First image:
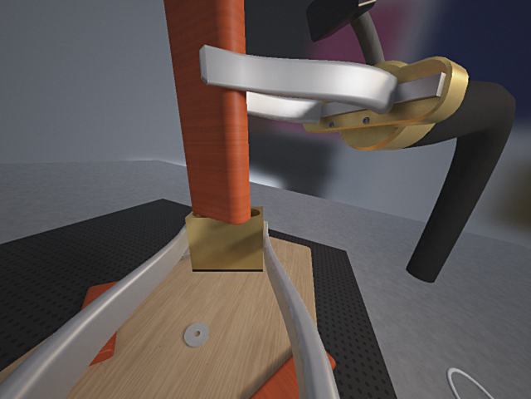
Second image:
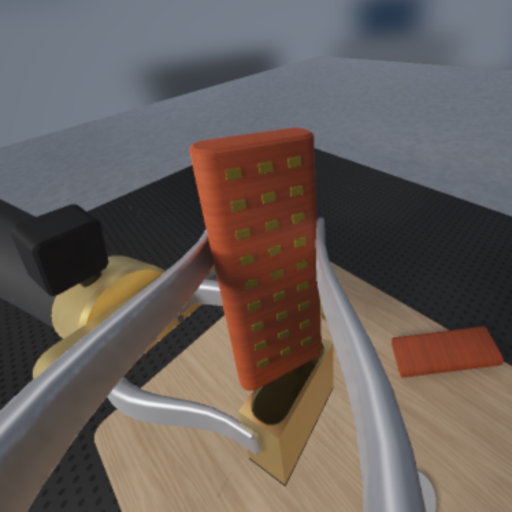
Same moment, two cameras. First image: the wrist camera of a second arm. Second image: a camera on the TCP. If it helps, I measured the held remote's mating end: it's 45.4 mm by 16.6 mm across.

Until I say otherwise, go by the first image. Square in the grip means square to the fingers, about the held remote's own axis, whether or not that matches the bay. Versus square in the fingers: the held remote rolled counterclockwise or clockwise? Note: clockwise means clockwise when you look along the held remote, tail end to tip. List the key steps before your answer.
Across its tip, its midline runs from (212,218) to (227,212)
Square in the fingers, that would run from (209,217) to (230,213)
So it's rolled about 30° counterclockwise
Final answer: Counterclockwise
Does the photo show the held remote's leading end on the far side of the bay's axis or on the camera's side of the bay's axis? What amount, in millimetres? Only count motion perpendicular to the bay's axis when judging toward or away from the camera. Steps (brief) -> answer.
The first image: tip at (220,215), bay at (227,211)
The second image: tip at (281,361), bay at (290,373)
Let g be the gap along the axis, d the offset away from the first image's camera, and s the offset to the right in the first image
s ≈ -4.9 mm
In the first image it looks -2.1 mm out along the axis: 0.94 g + 0.35 d + 0.01 s = -2.1
In the second image it looks -4.0 mm across the axis (right is positive): 0.9 d - 0.44 s = -4.0
Solving: g = 0.4 mm, d = -6.8 mm
Final answer: Camera's side, 6.8 mm
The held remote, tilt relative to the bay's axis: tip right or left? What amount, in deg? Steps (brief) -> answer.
Tip at (220,215)
50 mm back along its center line: (213,137)
If it were straight, that would be at (214,137)
The difference has a component of 0.9 px left
At about 1.73 px/mm, that's 0.9 / 1.73 = 0.5 mm
Its tail end leans asin(0.5 / 50) = 1° that way, so its tip points right
Final answer: Right, 1 degree
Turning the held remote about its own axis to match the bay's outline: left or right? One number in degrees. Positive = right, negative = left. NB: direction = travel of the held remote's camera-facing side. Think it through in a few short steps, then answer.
Across its tip, its midline runs from (212,218) to (227,212)
Matched to the bay, that would run from (217,219) to (222,211)
So it's rolled about 32° left
Final answer: 32
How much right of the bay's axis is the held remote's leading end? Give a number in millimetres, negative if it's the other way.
-4.9
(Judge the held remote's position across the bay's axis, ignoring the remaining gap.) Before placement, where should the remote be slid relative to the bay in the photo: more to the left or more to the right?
It should be slid more to the right.
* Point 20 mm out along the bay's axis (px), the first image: (225,184)
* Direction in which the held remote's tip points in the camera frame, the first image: [0.01, 0.95, 0.31]
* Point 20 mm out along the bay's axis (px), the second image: (288,347)
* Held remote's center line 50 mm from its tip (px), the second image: (273,288)
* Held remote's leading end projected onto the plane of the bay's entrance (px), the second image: (282,361)
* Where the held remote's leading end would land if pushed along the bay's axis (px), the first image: (220,215)
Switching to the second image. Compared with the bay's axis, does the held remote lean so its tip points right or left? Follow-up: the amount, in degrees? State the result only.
0 degrees
